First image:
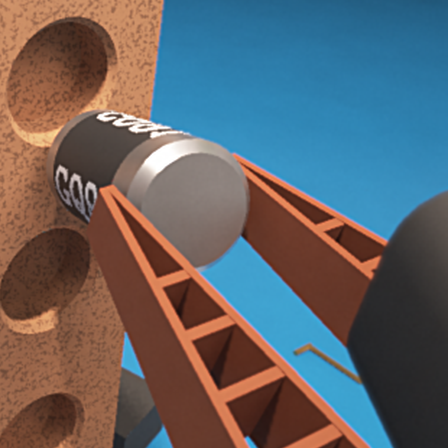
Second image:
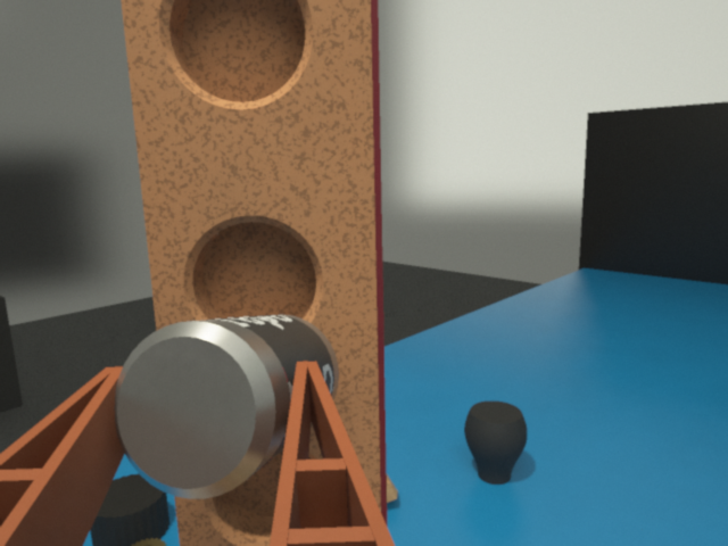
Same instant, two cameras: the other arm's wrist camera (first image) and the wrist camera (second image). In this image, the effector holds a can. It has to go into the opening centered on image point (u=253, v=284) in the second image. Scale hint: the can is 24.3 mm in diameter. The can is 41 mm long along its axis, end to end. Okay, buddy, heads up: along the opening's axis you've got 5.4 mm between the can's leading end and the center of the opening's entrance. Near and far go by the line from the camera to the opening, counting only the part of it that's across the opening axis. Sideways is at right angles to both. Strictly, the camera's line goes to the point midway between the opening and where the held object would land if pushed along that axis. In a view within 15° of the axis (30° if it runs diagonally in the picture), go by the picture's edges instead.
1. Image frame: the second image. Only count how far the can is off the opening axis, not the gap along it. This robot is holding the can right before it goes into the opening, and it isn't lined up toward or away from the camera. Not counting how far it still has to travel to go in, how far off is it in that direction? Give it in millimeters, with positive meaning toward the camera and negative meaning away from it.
-14.2 mm

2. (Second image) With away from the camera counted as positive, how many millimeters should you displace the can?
-14.2 mm

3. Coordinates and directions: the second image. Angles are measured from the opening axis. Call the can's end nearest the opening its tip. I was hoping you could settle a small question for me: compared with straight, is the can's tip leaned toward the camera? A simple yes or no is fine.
No

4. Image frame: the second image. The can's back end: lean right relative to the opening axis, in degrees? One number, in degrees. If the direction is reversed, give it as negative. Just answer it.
-18

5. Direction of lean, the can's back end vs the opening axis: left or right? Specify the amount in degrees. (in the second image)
Left, 18°

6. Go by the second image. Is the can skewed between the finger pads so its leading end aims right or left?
Right
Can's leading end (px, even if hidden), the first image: x=94, y=162
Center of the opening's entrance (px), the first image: x=63, y=83
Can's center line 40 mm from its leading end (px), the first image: x=191, y=209
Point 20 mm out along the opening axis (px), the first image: x=124, y=117
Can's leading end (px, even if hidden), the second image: x=284, y=372
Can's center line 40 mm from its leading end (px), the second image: x=188, y=410
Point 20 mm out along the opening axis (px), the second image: x=238, y=310
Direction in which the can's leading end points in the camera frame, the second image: [0.19, 0.05, 0.98]
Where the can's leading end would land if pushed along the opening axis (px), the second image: x=286, y=363
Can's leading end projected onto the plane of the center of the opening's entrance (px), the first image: x=80, y=152

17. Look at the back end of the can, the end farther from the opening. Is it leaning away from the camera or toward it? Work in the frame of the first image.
Toward it

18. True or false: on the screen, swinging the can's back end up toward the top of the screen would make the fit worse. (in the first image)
True

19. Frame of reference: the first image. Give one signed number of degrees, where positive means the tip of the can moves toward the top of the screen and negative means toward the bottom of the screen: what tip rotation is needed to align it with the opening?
4
